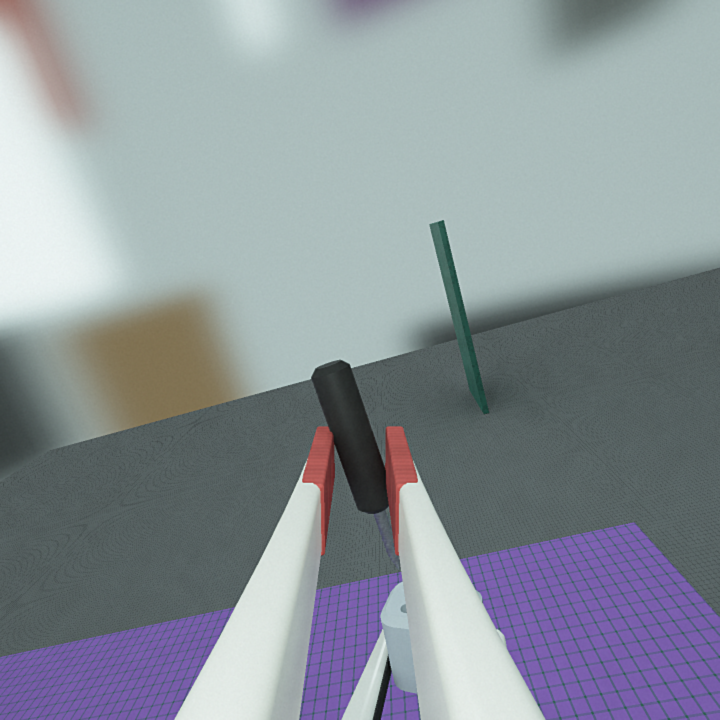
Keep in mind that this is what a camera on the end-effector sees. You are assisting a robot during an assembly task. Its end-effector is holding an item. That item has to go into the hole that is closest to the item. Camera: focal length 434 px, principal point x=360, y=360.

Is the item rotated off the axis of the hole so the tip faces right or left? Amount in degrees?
7° right
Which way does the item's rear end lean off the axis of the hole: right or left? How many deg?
7° left
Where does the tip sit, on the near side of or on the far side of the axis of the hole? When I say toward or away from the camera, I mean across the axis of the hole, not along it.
Near side
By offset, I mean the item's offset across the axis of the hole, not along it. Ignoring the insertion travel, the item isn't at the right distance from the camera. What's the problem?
It's too close to the camera.
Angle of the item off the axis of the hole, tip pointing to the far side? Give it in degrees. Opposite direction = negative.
1
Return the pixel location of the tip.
x=399, y=569
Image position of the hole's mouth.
x=407, y=608
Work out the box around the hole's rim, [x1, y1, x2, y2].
[400, 603, 413, 613]
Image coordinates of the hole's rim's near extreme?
x=408, y=613
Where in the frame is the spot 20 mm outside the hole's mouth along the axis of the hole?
x=395, y=552
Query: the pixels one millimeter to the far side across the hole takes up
2.1
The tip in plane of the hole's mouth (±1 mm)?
No
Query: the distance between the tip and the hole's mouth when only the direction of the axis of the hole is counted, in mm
15.1
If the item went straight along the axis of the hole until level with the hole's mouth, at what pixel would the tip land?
x=407, y=611
